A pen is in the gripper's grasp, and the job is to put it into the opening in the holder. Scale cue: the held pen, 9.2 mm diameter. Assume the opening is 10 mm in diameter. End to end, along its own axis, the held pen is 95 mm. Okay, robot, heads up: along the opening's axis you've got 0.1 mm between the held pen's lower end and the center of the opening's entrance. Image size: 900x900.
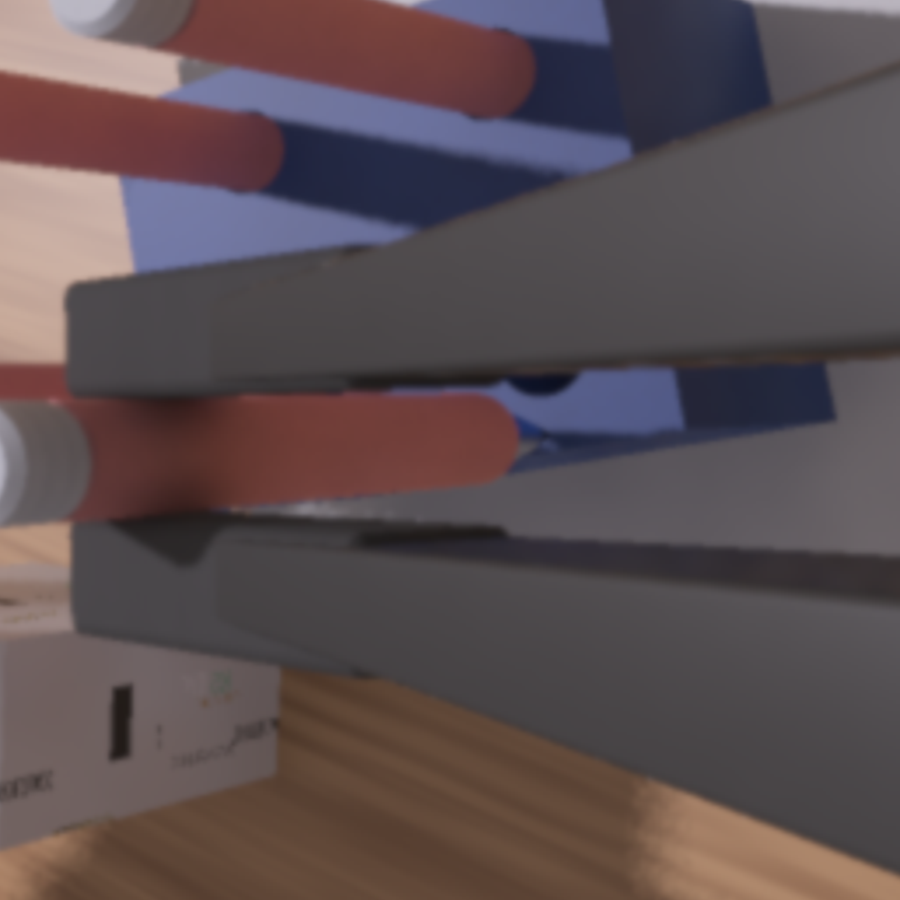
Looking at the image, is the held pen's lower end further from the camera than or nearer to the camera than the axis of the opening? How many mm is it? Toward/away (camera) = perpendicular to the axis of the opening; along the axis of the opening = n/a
1 mm nearer

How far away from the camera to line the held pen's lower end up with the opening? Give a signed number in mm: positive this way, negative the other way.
1

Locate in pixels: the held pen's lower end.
(546,434)

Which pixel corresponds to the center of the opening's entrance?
(540,350)

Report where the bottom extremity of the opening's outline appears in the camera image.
(540,397)

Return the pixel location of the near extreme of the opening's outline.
(587,348)

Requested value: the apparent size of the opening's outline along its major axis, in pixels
95

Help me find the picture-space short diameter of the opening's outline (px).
93

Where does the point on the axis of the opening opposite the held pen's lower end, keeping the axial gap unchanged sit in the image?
(539,350)

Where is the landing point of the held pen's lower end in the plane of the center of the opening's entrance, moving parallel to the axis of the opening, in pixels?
(546,434)
